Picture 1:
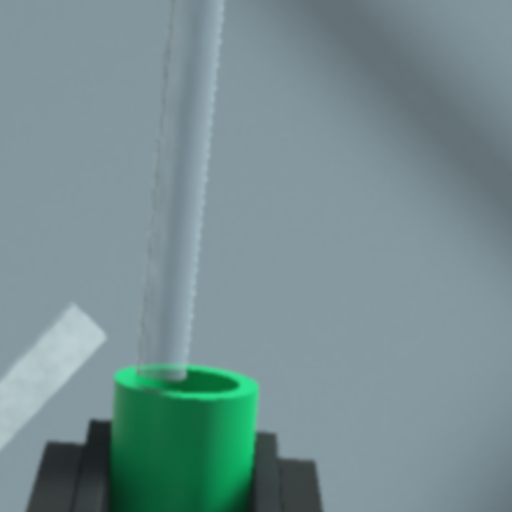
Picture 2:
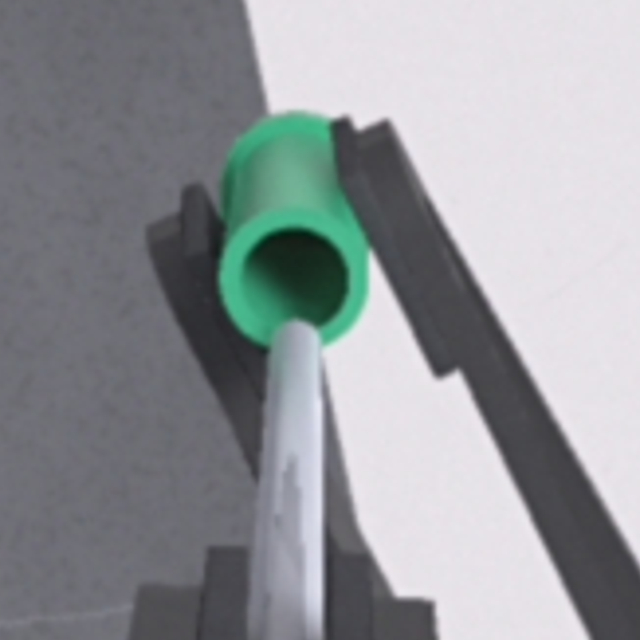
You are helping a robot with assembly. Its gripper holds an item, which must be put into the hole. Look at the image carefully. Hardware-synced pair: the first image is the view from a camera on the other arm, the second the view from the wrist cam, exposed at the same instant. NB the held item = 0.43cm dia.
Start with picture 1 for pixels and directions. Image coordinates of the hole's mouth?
(187, 380)
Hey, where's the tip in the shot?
(160, 375)
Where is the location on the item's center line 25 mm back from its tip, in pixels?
(189, 70)
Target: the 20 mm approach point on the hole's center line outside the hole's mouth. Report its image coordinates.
(202, 149)
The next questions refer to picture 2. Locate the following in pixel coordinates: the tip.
(295, 345)
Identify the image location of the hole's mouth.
(295, 280)
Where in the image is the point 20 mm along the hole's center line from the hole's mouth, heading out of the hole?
(292, 345)
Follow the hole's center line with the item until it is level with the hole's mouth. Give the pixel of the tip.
(295, 340)
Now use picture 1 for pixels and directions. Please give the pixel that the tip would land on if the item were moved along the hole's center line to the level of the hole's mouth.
(159, 391)
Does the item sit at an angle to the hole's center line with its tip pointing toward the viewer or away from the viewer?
Toward
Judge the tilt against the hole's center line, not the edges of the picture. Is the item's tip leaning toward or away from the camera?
It's leaning toward the camera.
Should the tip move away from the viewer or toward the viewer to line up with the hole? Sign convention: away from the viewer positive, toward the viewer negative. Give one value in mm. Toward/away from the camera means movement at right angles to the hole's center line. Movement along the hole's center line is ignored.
+4.8
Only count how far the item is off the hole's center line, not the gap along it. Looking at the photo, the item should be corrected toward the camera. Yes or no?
No
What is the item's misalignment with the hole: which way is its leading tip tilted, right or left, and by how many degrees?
Left, 2.0 degrees
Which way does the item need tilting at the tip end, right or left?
Right
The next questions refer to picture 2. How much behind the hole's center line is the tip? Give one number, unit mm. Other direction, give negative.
+5.4
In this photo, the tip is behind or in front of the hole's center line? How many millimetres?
Behind, 5.4 mm
